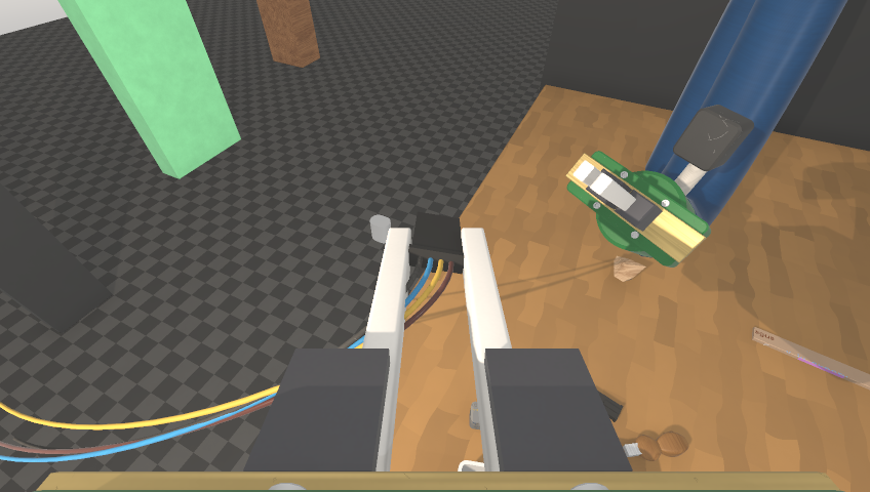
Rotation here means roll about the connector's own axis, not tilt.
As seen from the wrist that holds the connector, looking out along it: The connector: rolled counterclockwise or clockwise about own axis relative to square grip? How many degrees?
10° clockwise
